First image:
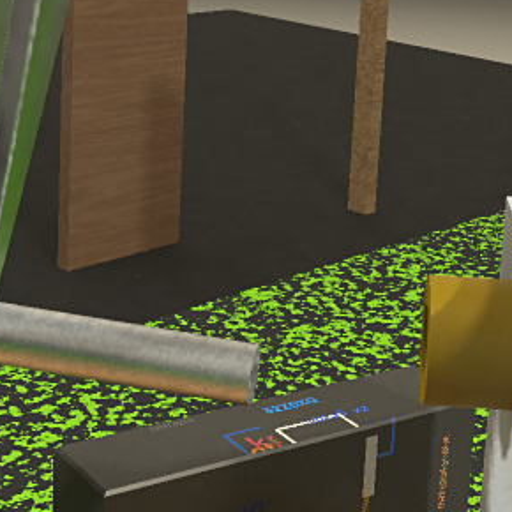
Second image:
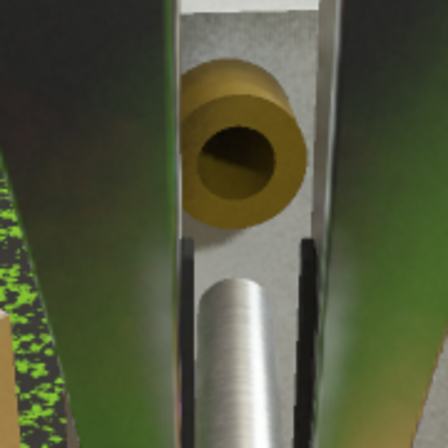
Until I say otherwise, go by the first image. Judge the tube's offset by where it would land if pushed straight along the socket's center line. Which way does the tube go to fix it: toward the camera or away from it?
Toward the camera, 6 mm.
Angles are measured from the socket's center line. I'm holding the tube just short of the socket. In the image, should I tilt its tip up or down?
Up
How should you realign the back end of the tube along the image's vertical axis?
Tilt it down
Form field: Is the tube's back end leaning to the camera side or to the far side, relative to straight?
The back end leans 5° to the far side.
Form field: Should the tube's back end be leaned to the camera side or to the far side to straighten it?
The back end should be leaned 5° to the camera side.
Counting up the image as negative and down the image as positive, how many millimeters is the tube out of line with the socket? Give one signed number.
+6 mm
